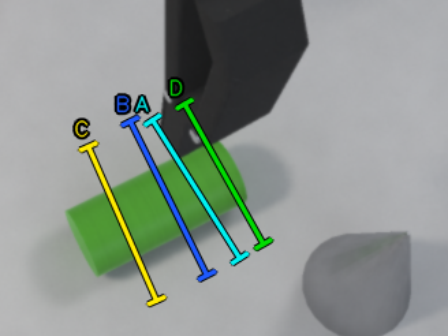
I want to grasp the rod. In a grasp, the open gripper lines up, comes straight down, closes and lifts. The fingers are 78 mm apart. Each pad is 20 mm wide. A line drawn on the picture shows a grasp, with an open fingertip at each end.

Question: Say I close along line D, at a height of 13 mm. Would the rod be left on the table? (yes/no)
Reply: no
